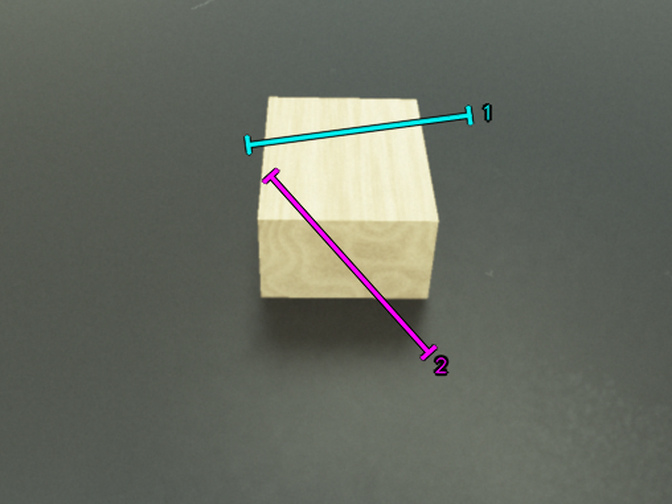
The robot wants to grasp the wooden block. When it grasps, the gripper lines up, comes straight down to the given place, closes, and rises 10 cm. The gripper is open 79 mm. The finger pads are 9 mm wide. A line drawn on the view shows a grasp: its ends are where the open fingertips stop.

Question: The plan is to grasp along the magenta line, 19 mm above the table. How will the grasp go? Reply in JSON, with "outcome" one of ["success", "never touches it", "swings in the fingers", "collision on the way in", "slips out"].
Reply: {"outcome": "collision on the way in"}
